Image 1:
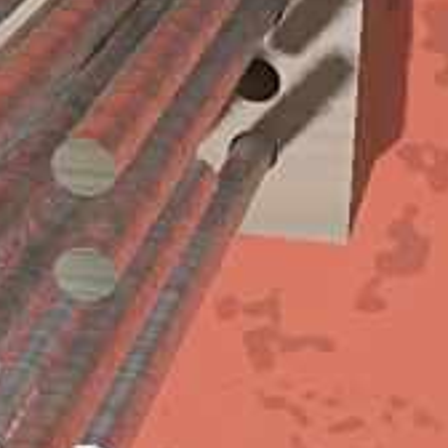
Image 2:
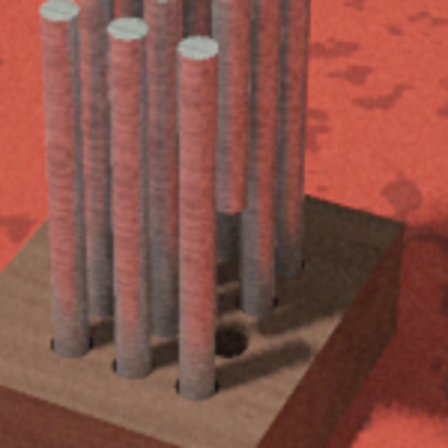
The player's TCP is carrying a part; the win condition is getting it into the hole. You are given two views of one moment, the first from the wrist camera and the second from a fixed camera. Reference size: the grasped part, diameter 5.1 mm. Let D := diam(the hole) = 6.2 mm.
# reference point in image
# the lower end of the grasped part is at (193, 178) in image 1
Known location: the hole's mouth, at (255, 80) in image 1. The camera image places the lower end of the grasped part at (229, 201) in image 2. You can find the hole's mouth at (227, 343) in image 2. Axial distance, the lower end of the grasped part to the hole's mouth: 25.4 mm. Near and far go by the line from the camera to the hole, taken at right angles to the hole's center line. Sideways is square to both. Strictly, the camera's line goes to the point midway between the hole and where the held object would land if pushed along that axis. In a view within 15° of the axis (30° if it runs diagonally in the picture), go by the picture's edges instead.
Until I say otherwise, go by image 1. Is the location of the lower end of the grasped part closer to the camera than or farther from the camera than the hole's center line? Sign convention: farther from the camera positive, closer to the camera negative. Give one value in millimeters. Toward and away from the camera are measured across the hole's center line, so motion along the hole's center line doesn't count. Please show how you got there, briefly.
Image 1: tip at (193, 178), hole at (255, 80)
Image 2: tip at (229, 201), hole at (227, 343)
Let g be the gap along the axis, d the offset away from image 1's camera, and s the offset to the right in image 1
s ≈ -0.5 mm
In image 1 it looks 12.0 mm out along the axis: 0.49 g + 0.87 d = 12.0
In image 2 it looks 19.5 mm out along the axis: 0.75 g - 0.43 d - 0.5 s = 19.5
Solving: g = 25.4 mm, d = -0.5 mm
Answer: -0.5
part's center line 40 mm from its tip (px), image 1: (48, 428)
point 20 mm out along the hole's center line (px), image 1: (210, 159)
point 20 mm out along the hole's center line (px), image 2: (228, 235)
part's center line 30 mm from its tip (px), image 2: (231, 20)
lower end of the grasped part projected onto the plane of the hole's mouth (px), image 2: (227, 340)
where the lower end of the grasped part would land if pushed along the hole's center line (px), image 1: (253, 75)
